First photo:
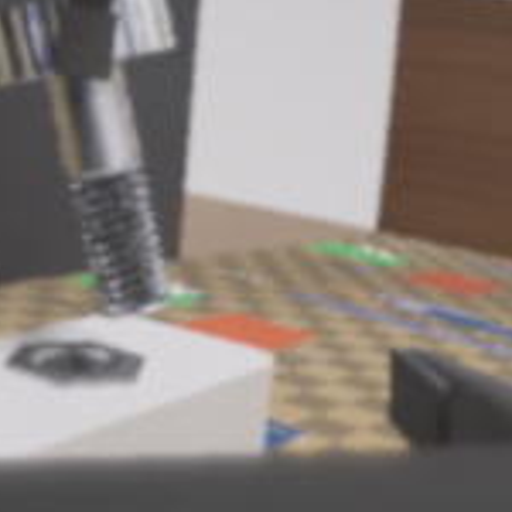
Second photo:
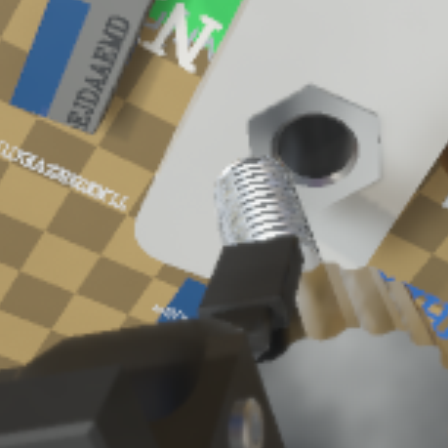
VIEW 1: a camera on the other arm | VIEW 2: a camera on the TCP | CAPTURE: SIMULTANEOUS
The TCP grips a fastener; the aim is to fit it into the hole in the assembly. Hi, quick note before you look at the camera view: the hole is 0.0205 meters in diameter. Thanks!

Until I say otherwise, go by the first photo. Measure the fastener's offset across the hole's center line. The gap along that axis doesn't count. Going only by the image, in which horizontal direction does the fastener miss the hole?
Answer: Rightward
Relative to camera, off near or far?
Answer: Near
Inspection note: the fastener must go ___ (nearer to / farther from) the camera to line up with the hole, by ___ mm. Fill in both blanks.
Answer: Farther from, 2.0 mm
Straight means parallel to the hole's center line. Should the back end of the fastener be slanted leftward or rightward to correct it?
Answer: It should be slanted rightward.
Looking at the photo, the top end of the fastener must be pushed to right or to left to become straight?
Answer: right
